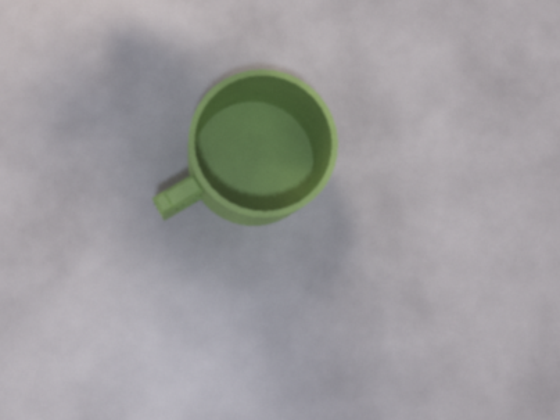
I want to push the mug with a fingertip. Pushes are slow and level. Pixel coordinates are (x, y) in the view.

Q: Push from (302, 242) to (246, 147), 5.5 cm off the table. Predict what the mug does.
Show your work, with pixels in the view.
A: In the view, it goes mostly up.
The center of mass is at (248, 158). Projected to the push's height, it's at (251, 153).
The push's line passes through the center of mass.
Pushing up, through the center of mass, slides it with almost no turn.
Answer: It slides along with almost no turn.
